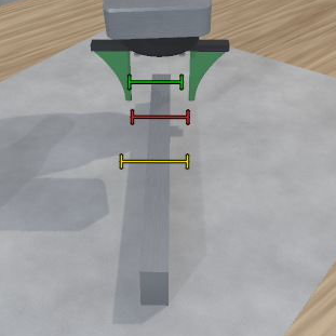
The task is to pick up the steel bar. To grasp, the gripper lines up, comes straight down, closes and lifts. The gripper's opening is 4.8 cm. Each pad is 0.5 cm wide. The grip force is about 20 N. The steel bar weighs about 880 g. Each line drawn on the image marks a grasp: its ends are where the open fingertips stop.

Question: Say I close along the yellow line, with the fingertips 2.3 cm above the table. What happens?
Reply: It's held firmly, and lifts cleanly.
